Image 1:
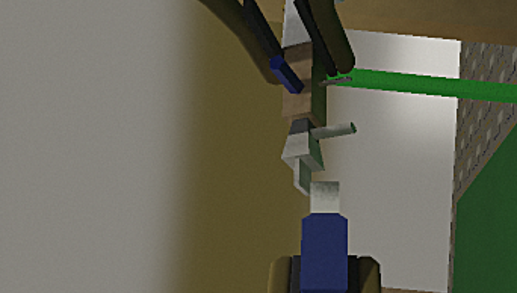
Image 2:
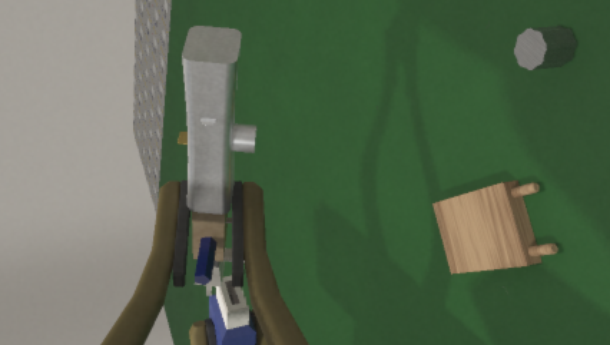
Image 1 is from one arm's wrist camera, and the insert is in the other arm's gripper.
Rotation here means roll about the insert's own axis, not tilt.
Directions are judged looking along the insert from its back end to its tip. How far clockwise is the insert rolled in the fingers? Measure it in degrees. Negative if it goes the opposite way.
5.4
